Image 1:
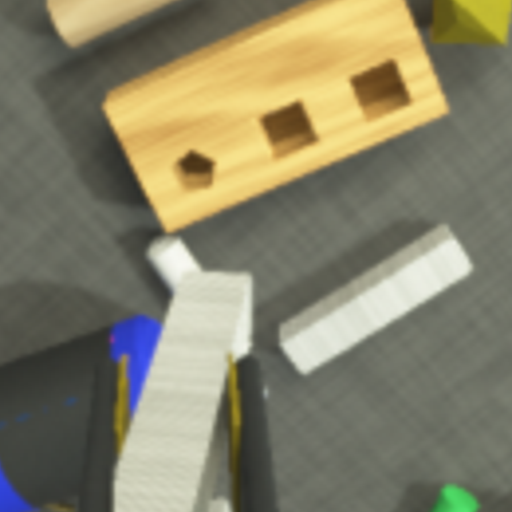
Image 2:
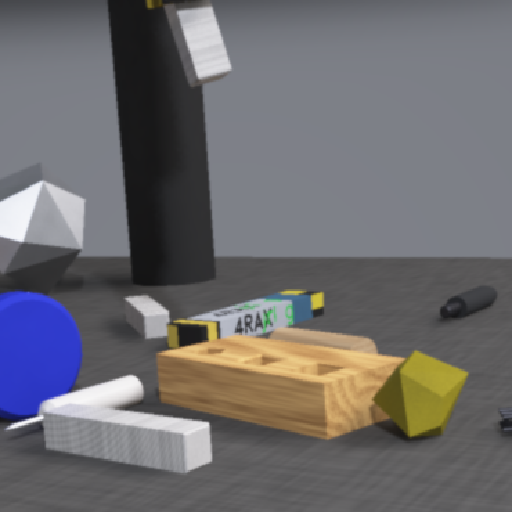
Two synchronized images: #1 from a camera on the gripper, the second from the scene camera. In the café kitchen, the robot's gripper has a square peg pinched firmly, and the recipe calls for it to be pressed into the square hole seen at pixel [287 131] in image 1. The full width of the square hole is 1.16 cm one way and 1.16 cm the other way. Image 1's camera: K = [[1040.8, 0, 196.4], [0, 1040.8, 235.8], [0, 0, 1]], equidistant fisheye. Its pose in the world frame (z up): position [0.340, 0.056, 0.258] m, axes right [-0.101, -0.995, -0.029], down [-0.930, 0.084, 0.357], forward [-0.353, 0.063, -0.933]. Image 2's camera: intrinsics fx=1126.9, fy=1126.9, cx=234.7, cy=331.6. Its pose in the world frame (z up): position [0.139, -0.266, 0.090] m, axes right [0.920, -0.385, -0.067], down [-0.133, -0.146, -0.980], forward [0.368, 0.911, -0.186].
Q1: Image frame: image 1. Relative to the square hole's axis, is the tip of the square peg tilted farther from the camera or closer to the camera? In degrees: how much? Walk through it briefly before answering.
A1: Tip at [217, 297]
30 mm back along its center line: [183, 421]
If it were straight, that would be at [215, 386]
The difference has a component of 35.6 px farther from the camera
At about 6.15 px/mm, that's 35.6 / 6.15 = 5.8 mm
Its tail end leans asin(5.8 / 30) = 11° that way, so its tip points closer to the camera
Answer: Closer, 11°

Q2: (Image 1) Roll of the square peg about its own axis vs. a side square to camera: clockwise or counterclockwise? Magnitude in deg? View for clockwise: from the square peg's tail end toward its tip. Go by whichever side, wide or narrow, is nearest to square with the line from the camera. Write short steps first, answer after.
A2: Across its tip, its midline runs from [188, 295] to [247, 299]
Square to the camera, that would run from [188, 289] to [246, 305]
So it's rolled about 14° counterclockwise
Answer: Counterclockwise, 14°

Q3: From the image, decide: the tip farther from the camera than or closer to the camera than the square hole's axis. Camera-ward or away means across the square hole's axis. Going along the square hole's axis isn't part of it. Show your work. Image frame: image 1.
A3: Image 1: tip at [217, 297], square hole at [287, 131]
Image 2: tip at [211, 79], square hole at [260, 359]
Let g be the gap along the axis, d the offset away from image 1's camera, and s the offset to the right in image 1
s ≈ -16.2 mm
In image 1 it looks 24.5 mm out along the axis: 0.27 g + 0.96 d + 0.12 s = 24.5
In image 2 it looks 86.8 mm out along the axis: 0.98 g - 0.08 d - 0.19 s = 86.8
Solving: g = 85.7 mm, d = 3.4 mm
Answer: Farther

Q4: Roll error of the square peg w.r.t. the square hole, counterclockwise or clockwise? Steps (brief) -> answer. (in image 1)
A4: Across its tip, its midline runs from [188, 295] to [247, 299]
Matched to the square hole, that would run from [191, 305] to [244, 289]
So it's rolled about 24° clockwise
Answer: Clockwise

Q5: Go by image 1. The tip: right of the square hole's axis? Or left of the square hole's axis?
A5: Left

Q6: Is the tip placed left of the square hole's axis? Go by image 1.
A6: Yes
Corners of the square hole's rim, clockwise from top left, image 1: [255, 119], [299, 100], [318, 142], [274, 161]
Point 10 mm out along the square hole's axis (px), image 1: [289, 142]
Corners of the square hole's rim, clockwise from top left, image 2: [234, 361], [261, 354], [287, 358], [259, 365]
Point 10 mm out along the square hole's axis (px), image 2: [258, 328]
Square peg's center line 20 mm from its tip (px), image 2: [190, 16]
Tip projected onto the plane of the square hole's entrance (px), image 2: [230, 352]
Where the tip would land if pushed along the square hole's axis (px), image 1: [221, 151]
